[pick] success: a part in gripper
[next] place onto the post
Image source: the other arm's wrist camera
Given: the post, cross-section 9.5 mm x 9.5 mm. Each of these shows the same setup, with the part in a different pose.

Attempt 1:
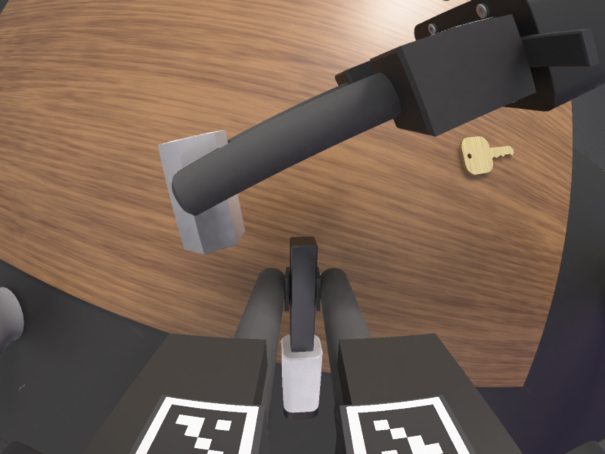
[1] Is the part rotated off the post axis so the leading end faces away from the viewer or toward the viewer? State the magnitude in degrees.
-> 1° away
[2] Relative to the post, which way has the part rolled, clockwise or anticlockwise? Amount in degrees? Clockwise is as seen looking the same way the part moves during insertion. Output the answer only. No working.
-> 21° anticlockwise
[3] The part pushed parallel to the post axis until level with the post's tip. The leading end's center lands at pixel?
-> x=215, y=245

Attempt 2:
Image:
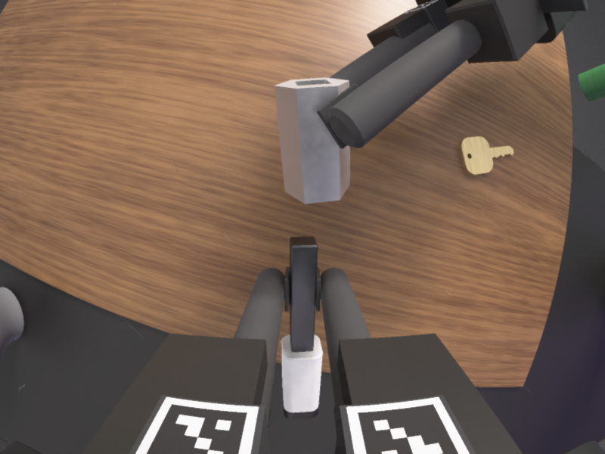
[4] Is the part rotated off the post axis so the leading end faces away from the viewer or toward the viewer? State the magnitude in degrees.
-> 15° away
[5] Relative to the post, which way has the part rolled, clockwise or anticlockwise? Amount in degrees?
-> 0°
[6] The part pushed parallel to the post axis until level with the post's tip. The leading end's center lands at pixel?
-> x=316, y=240

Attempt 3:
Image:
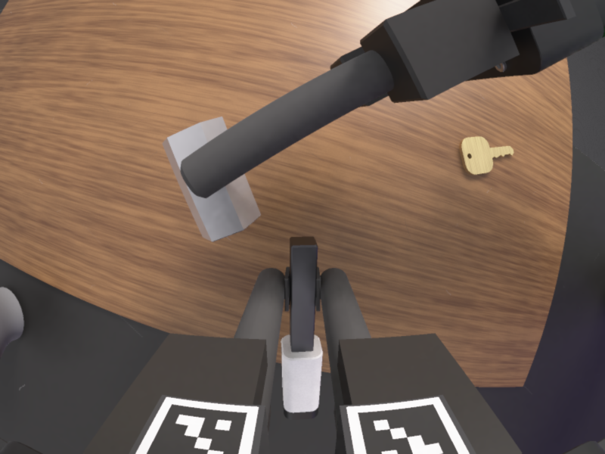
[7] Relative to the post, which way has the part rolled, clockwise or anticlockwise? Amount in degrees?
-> 0°
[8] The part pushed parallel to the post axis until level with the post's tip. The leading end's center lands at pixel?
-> x=232, y=242

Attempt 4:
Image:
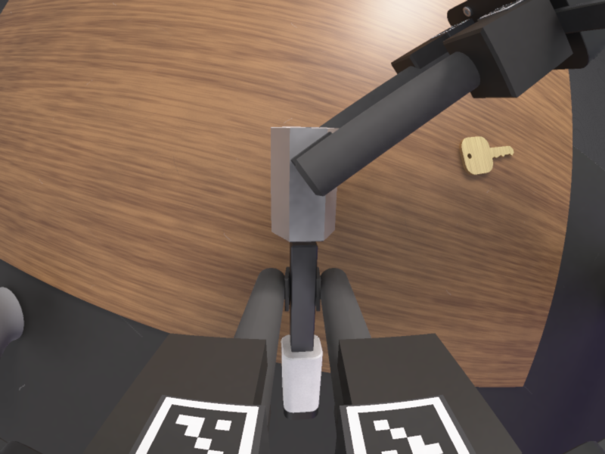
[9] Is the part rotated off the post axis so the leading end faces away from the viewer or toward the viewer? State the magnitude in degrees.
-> 0°
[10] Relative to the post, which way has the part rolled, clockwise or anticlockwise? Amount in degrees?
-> 0°
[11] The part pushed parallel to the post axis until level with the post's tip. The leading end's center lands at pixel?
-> x=303, y=240

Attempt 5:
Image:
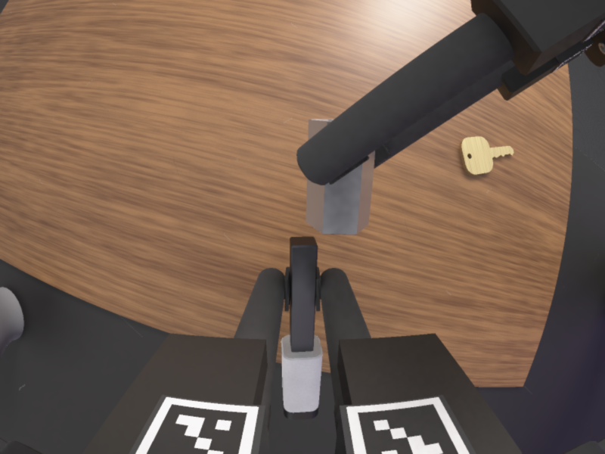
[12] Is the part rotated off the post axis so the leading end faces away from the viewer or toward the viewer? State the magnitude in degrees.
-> 3° away
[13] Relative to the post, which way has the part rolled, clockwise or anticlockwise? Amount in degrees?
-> 8° clockwise
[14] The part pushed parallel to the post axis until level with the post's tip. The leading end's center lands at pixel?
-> x=336, y=240

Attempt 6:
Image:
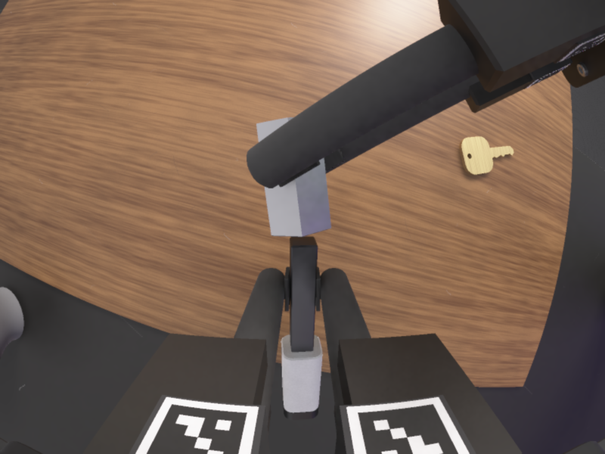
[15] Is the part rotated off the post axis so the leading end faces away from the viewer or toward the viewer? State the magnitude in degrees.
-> 5° toward
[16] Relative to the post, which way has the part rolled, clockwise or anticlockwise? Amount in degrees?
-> 33° clockwise
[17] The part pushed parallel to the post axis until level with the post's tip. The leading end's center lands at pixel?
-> x=300, y=244

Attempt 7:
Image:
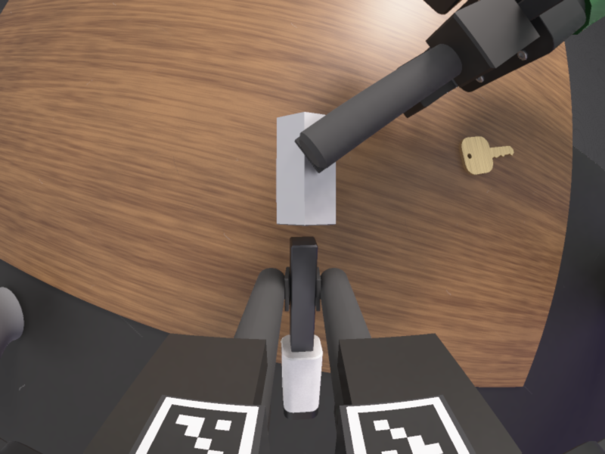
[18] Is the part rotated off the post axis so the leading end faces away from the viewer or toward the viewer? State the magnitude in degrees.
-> 15° toward
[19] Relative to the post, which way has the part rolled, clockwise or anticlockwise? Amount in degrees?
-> 19° anticlockwise
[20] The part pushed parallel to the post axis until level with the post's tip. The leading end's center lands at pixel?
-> x=306, y=241
